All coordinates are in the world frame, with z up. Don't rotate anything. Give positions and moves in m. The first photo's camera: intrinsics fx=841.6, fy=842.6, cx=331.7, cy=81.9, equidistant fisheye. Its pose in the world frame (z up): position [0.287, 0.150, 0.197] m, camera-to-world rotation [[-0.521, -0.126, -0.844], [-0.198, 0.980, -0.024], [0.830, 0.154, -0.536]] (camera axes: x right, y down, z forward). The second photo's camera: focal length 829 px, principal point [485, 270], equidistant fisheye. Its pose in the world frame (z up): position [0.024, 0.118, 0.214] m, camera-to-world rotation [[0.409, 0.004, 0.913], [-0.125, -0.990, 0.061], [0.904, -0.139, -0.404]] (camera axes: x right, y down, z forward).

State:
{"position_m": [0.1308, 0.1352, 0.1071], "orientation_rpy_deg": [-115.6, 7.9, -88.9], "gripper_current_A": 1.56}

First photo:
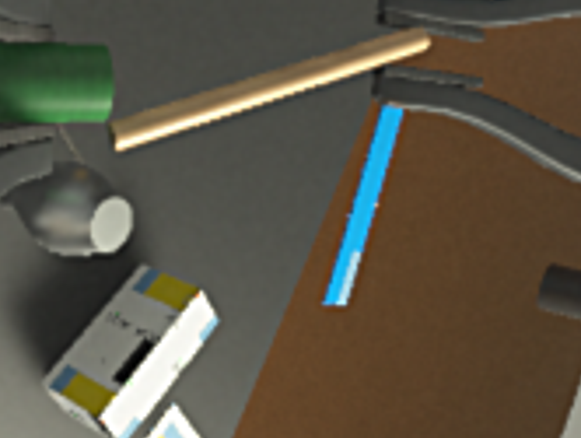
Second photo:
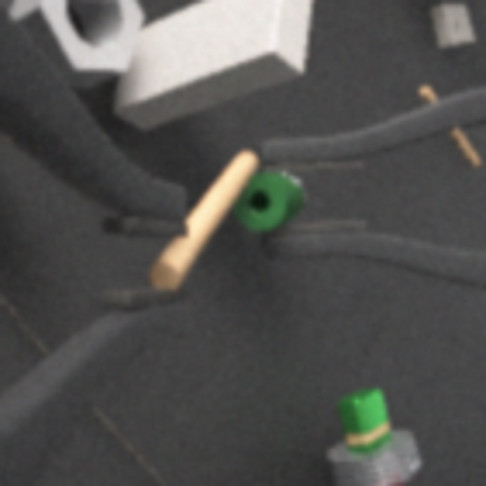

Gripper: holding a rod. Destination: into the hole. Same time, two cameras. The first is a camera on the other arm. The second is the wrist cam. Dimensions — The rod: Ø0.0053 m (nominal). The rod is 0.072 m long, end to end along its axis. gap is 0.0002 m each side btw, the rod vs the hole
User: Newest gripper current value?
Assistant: 1.56 A
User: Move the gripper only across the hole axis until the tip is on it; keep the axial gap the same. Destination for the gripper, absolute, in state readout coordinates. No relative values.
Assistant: [0.1330, 0.1253, 0.1075]
